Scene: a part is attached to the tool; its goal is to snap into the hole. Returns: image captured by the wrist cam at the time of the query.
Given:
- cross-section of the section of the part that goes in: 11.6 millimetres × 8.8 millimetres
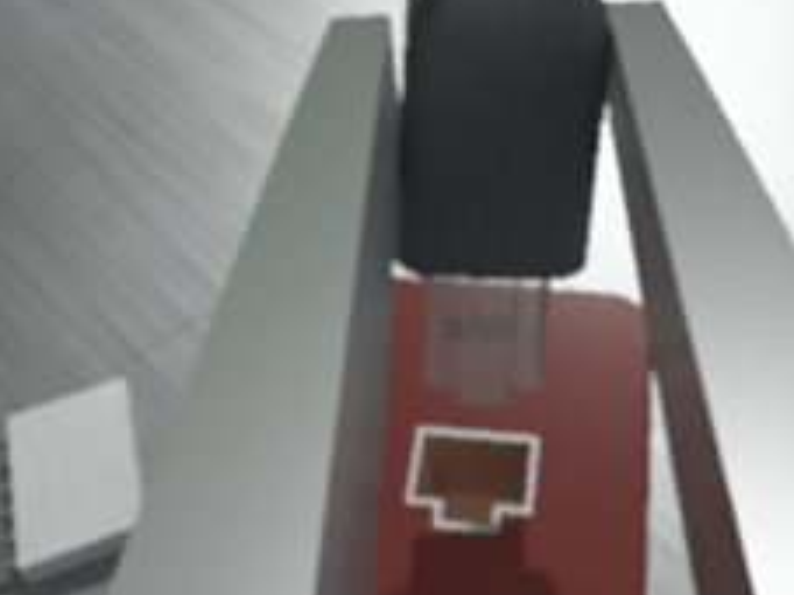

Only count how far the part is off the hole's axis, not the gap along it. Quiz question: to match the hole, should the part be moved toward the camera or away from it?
Toward it
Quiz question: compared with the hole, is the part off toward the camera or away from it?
Away from it
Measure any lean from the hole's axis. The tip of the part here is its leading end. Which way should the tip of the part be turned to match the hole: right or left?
Right
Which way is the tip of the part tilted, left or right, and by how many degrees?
Left, 8 degrees
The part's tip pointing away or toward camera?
toward
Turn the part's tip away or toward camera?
away
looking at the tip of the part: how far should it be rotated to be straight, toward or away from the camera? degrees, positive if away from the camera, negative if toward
+20°
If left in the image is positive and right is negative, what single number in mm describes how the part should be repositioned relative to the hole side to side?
+2.0 mm
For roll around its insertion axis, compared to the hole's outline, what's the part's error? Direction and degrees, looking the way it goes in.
Counterclockwise 9°
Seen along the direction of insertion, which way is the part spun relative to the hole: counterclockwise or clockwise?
It's spun counterclockwise.
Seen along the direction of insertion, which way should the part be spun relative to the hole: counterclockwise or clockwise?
It should be spun clockwise.
